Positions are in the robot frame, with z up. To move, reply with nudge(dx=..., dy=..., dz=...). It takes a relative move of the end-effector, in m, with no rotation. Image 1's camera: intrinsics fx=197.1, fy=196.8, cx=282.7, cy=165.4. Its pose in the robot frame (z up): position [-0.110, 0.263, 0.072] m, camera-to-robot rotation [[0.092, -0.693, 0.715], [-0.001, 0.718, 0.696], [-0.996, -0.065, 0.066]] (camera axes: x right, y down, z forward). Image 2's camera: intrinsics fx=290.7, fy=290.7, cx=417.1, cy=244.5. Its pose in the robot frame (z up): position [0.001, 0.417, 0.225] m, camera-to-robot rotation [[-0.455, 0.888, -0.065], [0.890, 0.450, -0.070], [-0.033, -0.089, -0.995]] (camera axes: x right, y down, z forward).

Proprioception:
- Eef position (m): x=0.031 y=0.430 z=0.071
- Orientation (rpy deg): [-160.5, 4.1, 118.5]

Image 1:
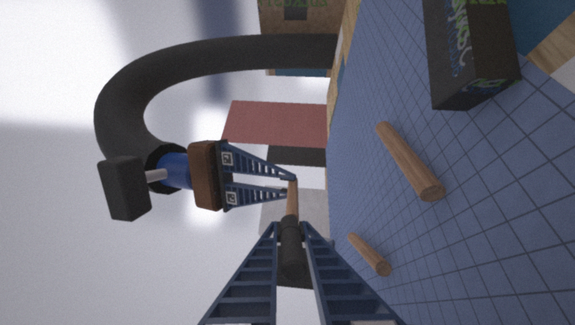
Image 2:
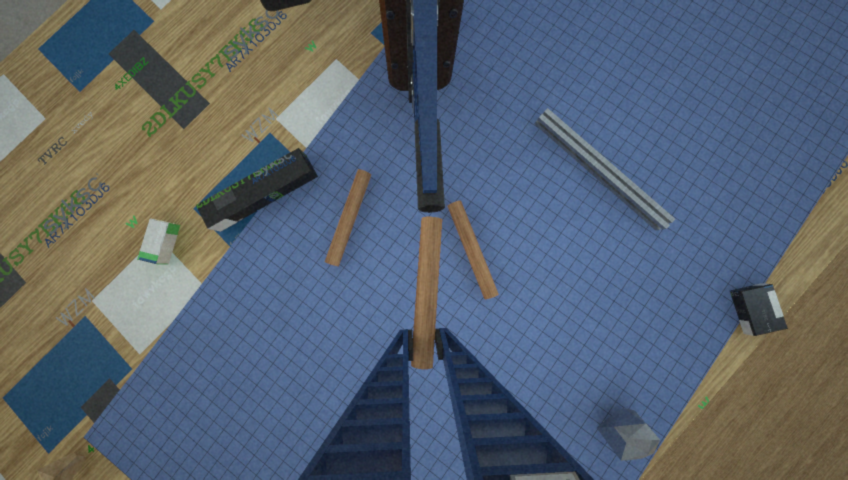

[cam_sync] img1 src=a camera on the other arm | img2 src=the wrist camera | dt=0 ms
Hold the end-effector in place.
nudge(dx=0.000, dy=0.000, dz=0.000)
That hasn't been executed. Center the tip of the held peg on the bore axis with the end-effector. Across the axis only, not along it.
nudge(dx=0.000, dy=0.000, dz=0.003)
